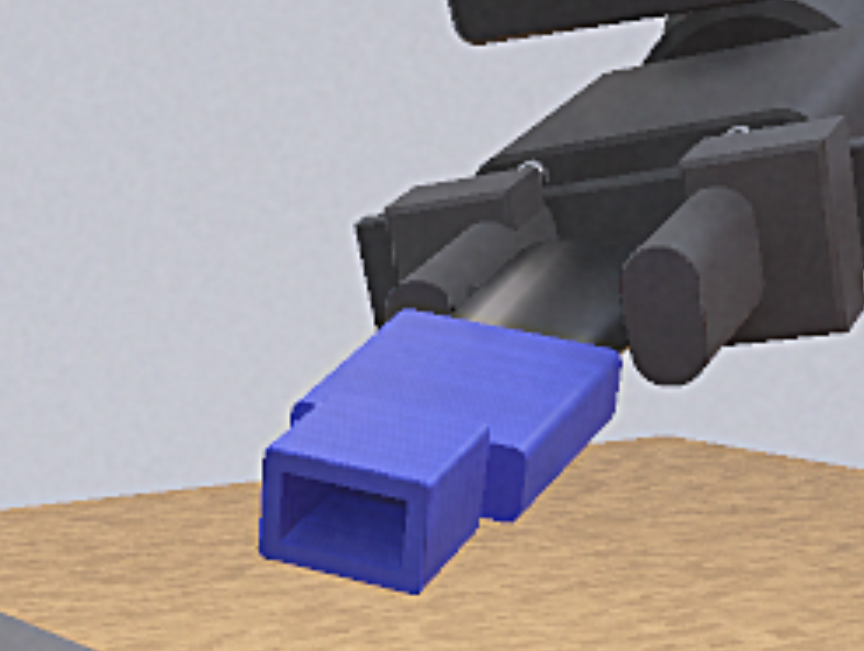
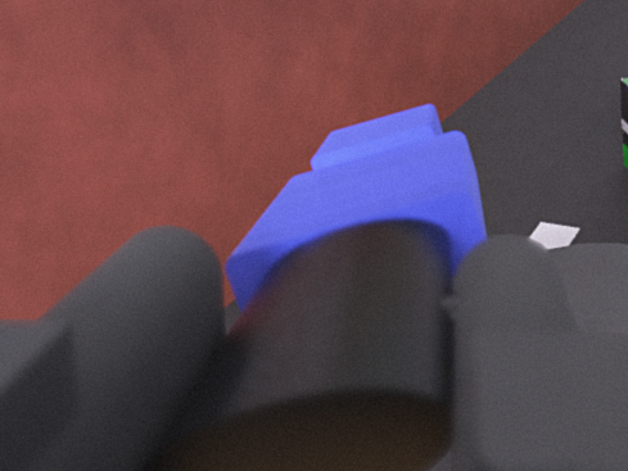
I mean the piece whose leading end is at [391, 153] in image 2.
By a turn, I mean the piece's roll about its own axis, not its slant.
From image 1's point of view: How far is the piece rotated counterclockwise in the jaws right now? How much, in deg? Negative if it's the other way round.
-18

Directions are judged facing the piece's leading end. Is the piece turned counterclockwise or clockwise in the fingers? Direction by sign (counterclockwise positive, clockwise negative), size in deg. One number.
-18

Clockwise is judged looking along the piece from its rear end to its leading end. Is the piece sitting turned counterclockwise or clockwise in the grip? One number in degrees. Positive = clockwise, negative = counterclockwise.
-18
